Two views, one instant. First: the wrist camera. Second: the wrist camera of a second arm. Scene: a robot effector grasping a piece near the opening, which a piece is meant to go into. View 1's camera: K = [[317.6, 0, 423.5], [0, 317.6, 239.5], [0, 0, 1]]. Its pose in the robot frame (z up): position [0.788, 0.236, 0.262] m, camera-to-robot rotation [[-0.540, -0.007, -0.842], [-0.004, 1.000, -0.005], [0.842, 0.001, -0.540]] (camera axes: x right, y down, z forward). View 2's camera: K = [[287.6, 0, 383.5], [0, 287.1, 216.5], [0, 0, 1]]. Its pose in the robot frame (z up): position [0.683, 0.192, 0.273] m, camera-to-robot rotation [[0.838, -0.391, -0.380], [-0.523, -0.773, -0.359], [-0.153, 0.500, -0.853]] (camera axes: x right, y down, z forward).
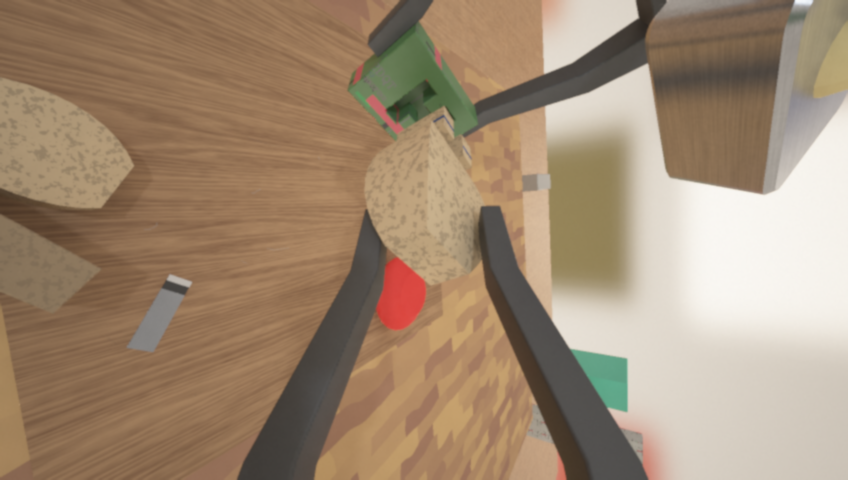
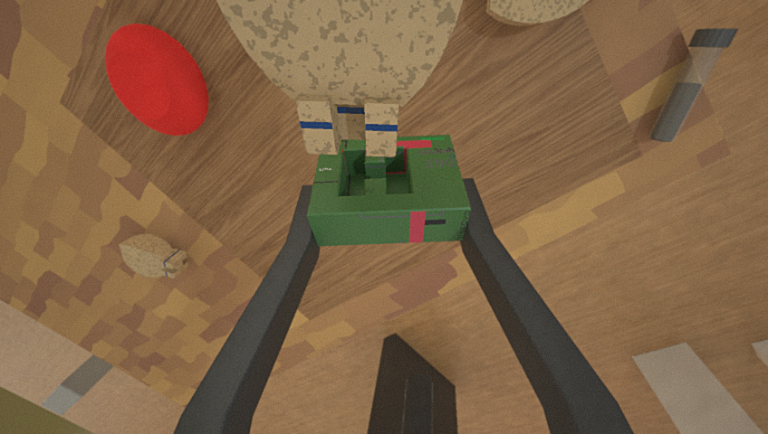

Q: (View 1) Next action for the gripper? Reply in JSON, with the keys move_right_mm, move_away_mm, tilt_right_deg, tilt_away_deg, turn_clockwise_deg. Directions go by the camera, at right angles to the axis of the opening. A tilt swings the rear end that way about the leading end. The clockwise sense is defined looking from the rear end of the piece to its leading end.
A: {"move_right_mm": -7.1, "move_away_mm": -1.1, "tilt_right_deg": 3, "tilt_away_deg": 2, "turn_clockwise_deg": -3}
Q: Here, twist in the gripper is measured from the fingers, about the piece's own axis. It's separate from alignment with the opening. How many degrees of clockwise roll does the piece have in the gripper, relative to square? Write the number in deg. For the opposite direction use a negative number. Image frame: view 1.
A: -31.0
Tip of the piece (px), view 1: [434, 139]
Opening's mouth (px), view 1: [420, 115]
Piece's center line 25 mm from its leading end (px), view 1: [433, 170]
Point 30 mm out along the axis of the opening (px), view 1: [420, 149]
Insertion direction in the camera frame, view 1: [-0.01, -0.79, 0.62]
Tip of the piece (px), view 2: [355, 132]
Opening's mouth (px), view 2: [374, 169]
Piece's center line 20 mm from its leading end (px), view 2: [351, 68]
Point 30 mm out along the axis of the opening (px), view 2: [368, 96]
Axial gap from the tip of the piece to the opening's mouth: 20.7 mm
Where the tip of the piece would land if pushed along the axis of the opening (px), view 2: [362, 178]
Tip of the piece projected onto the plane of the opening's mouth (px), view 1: [433, 117]
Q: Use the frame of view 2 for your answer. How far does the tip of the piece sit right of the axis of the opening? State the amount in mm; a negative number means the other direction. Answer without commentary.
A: -5.4
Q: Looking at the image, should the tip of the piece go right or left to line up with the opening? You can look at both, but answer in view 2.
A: Right
